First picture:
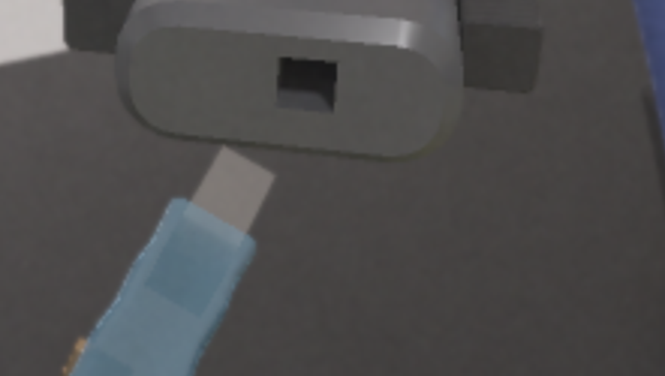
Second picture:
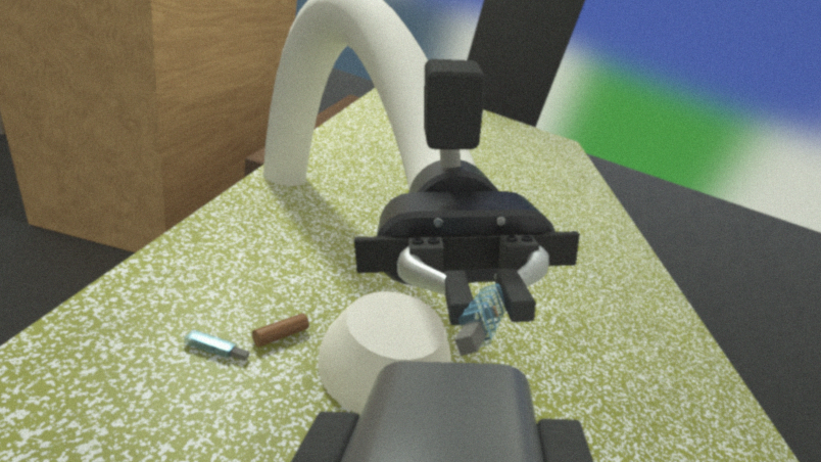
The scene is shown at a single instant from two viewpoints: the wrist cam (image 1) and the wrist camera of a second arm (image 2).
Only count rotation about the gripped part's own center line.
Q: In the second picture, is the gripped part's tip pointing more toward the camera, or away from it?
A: Toward
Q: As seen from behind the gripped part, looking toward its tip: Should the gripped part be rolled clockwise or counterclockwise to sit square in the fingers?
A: Counterclockwise
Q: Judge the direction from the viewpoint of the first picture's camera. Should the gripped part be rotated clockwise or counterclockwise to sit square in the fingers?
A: Counterclockwise
